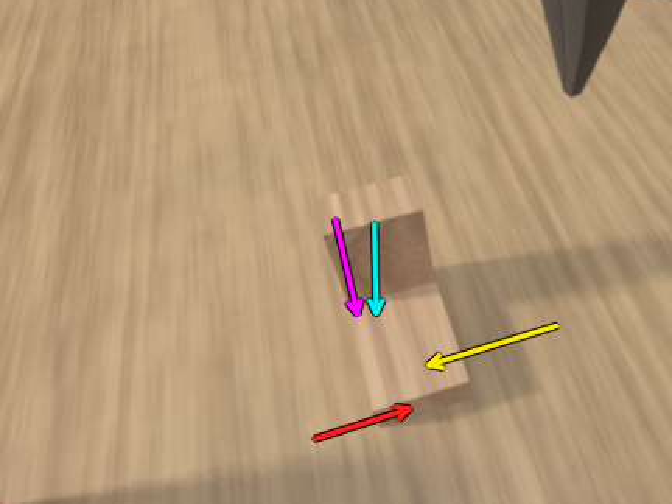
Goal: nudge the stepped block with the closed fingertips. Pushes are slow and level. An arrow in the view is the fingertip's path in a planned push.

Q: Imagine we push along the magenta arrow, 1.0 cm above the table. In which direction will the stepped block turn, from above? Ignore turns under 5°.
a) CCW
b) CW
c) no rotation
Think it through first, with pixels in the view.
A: The push goes from [335, 220] to [357, 314].
In the view, it goes mostly down.
The center of mass is at [392, 291]. Projected to the push's height, it's at [397, 309].
The push's line passes left of the center of mass.
Pushing down, left of the center of mass, turns it counterclockwise.
Answer: a
